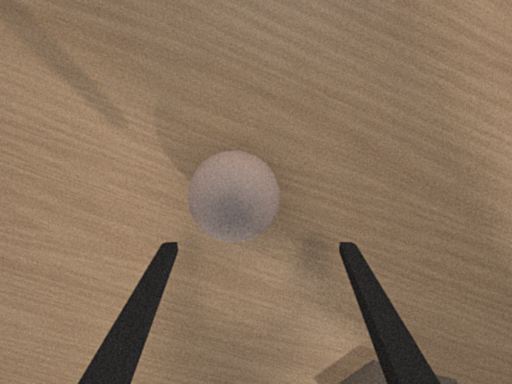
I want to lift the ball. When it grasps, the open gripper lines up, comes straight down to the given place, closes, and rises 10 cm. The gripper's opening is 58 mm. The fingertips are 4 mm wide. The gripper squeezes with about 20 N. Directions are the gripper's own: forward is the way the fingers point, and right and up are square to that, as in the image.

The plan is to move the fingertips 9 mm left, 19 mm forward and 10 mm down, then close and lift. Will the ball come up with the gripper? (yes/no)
no

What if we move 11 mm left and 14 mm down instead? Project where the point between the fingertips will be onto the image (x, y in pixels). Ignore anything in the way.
(229, 276)

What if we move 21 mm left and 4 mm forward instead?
(201, 240)

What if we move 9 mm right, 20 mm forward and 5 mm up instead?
(279, 206)
